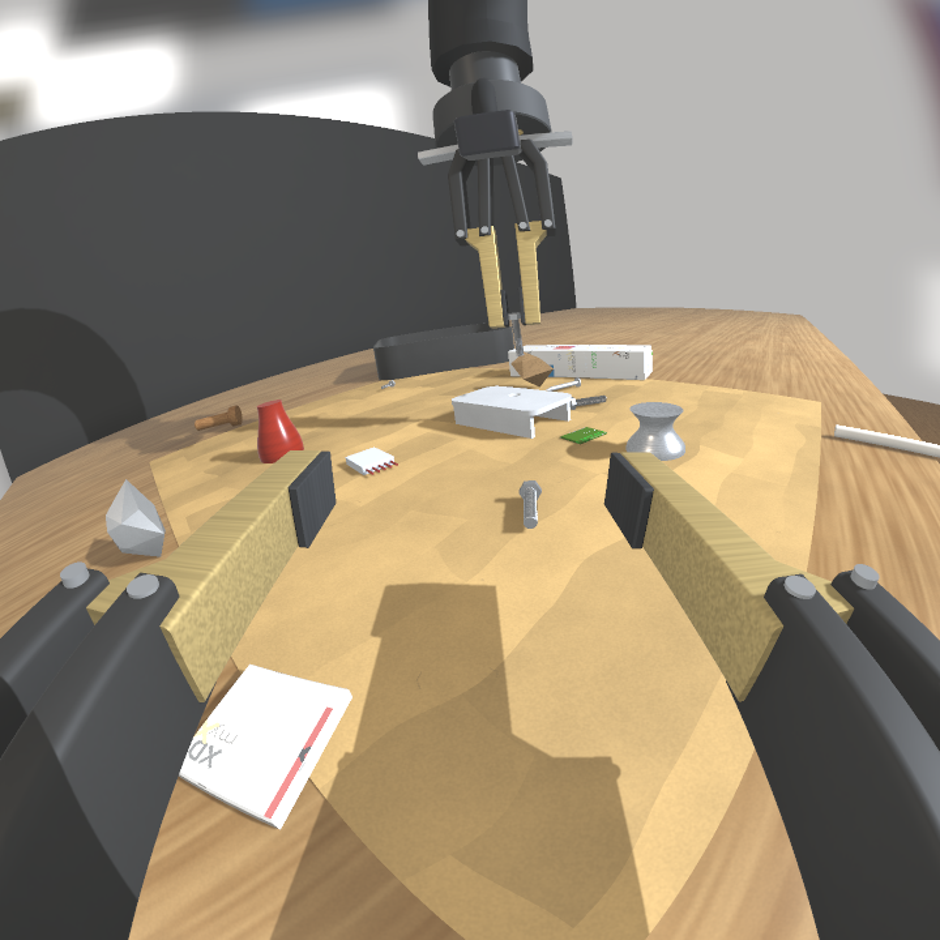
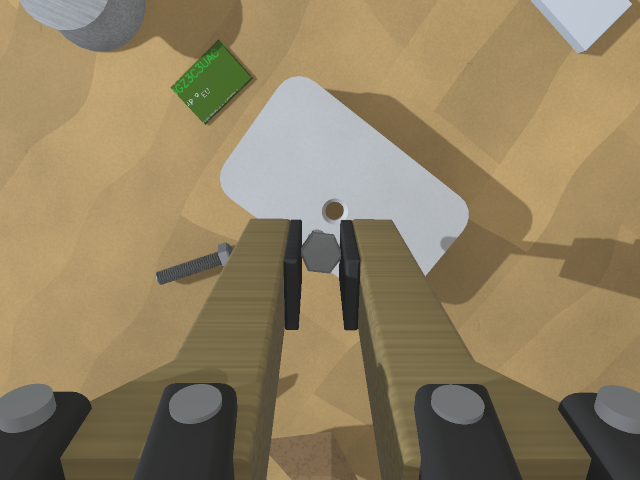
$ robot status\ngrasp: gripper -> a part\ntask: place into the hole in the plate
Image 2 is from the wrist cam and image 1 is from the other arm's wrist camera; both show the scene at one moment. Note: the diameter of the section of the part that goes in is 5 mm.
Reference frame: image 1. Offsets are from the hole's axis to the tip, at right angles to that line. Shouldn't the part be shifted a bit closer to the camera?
Yes
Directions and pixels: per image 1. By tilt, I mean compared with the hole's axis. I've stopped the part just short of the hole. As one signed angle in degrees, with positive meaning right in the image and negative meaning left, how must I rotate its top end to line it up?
2°
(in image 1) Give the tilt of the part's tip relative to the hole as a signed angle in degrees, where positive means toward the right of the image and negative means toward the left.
+2°
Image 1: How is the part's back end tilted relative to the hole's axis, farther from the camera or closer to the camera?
Closer
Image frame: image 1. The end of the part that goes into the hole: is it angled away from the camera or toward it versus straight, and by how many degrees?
Away from the camera, 5°
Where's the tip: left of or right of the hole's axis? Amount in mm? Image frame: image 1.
Right, 5.8 mm
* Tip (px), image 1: [520, 355]
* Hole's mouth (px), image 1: [514, 394]
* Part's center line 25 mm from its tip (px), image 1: [514, 316]
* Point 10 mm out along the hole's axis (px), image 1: [513, 379]
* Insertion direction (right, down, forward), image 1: [0.12, 0.92, 0.38]
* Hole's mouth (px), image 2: [334, 211]
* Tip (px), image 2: [316, 238]
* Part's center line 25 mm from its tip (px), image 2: [321, 252]
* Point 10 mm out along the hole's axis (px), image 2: [336, 216]
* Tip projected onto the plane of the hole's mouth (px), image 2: [316, 222]
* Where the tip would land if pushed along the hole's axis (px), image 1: [524, 392]
